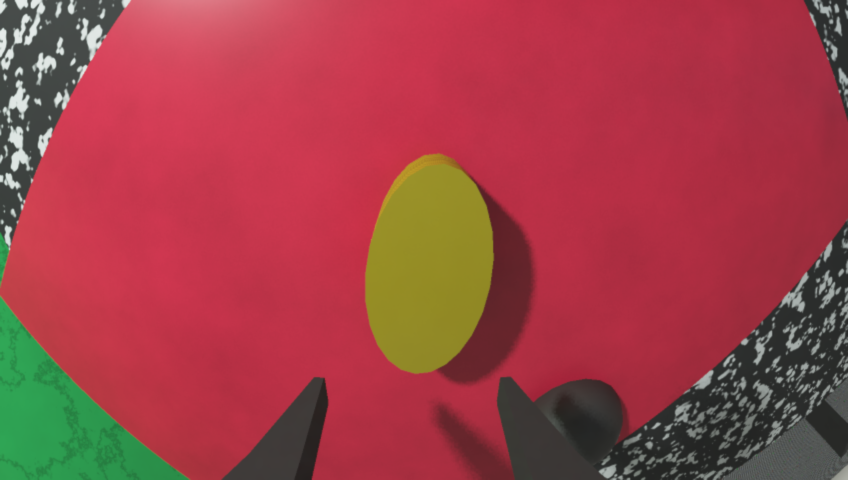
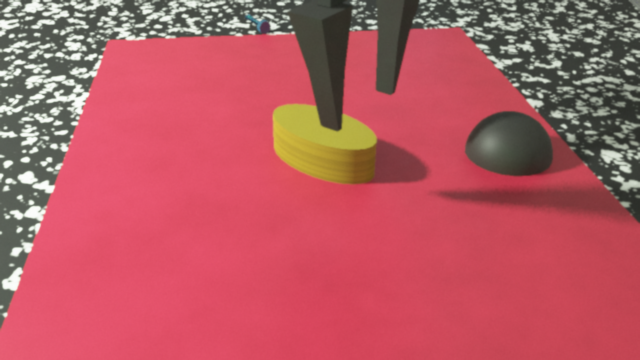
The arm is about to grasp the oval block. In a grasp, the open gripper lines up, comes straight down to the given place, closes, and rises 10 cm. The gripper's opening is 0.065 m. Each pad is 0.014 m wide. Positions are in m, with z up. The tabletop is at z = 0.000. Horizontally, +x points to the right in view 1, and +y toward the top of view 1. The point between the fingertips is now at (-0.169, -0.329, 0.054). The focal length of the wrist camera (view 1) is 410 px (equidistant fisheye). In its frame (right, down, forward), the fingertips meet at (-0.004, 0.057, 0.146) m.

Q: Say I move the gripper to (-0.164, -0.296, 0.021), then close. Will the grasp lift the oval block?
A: Yes

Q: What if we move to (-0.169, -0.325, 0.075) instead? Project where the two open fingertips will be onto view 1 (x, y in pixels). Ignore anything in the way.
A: (314, 421) and (510, 420)

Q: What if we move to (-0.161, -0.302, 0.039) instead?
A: (346, 308) and (518, 307)

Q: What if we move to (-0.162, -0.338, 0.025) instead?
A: (356, 362) and (501, 361)
